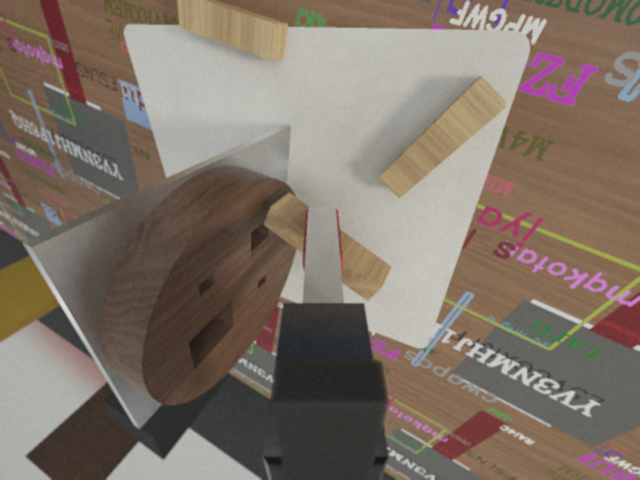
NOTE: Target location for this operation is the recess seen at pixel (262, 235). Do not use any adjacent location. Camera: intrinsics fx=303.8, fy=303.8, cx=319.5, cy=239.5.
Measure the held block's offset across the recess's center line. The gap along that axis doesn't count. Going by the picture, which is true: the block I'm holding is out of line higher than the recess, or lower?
higher
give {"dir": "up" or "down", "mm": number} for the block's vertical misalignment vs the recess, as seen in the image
{"dir": "up", "mm": 18}
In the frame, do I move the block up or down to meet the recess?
down
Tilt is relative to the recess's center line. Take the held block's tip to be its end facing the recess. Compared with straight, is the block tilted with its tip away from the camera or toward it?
It's tilted with its tip toward the camera.
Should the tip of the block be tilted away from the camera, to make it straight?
Yes
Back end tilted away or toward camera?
away
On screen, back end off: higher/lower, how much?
Lower, 14°
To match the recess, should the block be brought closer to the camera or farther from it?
Farther
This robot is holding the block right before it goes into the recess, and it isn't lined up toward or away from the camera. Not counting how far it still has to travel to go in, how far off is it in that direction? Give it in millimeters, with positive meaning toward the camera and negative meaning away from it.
+10 mm
